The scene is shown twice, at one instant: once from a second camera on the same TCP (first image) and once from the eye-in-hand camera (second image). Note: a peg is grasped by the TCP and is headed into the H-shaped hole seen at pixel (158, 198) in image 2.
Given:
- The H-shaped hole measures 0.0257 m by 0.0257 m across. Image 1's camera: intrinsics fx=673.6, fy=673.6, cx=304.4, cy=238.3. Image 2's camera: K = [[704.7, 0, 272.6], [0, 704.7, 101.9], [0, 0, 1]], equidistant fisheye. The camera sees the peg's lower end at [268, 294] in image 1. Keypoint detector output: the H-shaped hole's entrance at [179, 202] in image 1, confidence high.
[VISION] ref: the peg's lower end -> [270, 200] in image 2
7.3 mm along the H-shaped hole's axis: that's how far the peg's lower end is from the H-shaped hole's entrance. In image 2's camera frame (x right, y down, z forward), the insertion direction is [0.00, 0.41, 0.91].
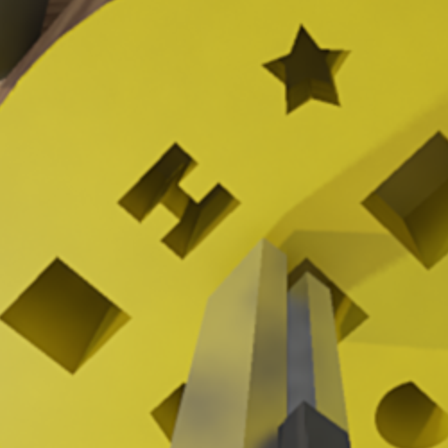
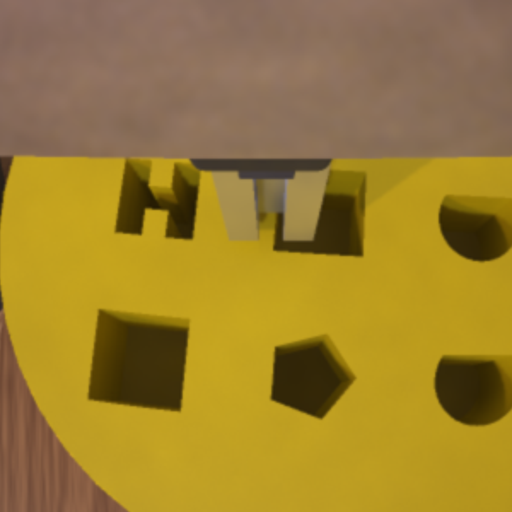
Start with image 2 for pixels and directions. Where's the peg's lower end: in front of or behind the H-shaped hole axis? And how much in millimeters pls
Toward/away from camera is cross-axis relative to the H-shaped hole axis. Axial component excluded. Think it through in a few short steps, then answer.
Image 2: tip at [270, 200], H-shaped hole at [158, 198]
Image 1: tip at [268, 294], H-shaped hole at [179, 202]
Let g be the gap along the axis, d the offset away from image 2's camera, and s the offset to the right in image 2
s ≈ 34.2 mm
In image 2 it looks -17.2 mm out along the axis: 0.32 g + 0.92 d - 0.22 s = -17.2
In image 1 it looks 12.6 mm out along the axis: 0.34 g - 0.94 d - 0.07 s = 12.6
Solving: g = 7.7 mm, d = -13.2 mm
Answer: in front, 13.2 mm
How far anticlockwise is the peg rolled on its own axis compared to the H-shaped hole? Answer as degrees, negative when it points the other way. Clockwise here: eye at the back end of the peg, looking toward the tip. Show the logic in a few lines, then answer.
Across its tip, its midline runs from [229, 200] to [312, 200]
Matched to the H-shaped hole, that would run from [230, 197] to [311, 203]
So it's rolled about 4° anticlockwise
Answer: 4
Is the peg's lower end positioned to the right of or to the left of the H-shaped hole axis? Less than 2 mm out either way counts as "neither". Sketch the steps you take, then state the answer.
Tip at [270, 200], H-shaped hole at [158, 198]
Gap along the axis ≈ 7.3 mm
Pushed straight in, it lands at [271, 207]
Its miss has a component of 106.1 px to the right
Scale that way ≈ 3.1 px/mm
Offset = 106.1 / 3.1 = 34.2 mm
Answer: right
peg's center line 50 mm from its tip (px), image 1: [263, 388]
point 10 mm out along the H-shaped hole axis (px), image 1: [173, 213]
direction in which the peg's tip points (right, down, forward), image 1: [-0.02, -0.35, 0.94]
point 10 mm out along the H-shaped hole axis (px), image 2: [153, 189]
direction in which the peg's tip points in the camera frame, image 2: [0.00, 0.41, 0.91]
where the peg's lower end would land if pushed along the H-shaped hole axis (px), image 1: [269, 283]
